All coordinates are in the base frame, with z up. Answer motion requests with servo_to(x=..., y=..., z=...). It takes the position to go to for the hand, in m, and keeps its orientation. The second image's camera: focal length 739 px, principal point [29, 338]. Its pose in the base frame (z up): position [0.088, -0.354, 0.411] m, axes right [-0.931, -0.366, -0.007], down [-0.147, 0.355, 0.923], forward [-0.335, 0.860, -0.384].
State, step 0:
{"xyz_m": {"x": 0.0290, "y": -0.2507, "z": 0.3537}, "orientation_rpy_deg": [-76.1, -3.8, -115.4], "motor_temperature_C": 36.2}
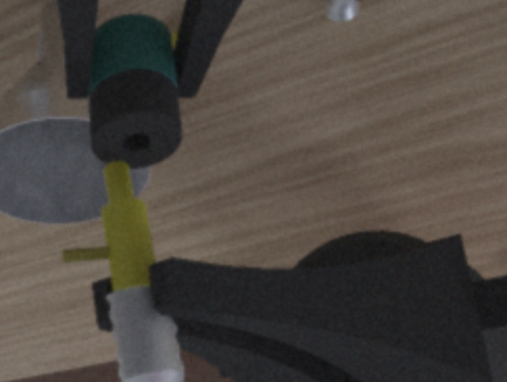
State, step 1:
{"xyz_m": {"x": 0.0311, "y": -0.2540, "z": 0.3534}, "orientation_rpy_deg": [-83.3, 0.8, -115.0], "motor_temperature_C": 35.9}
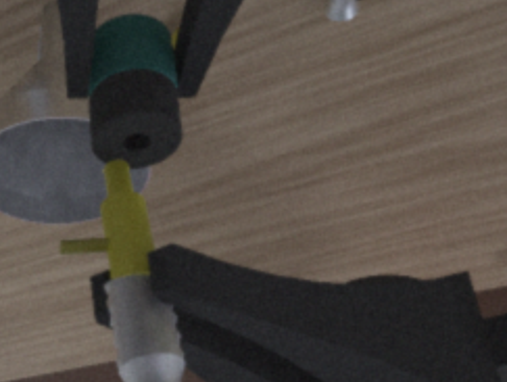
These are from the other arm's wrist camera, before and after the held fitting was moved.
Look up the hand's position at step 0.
{"x": 0.0290, "y": -0.2507, "z": 0.3537}
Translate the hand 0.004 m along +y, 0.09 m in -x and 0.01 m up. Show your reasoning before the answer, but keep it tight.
Now at {"x": 0.0311, "y": -0.2540, "z": 0.3534}
Move by {"x": -0.0900, "y": 0.0040, "z": 0.0100}
x: 0.0311 - 0.0900 = -0.0589
y: -0.2540 + 0.0040 = -0.2500
z: 0.3534 + 0.0100 = 0.3634
Answer: servo_to(x=-0.0589, y=-0.2500, z=0.3634)
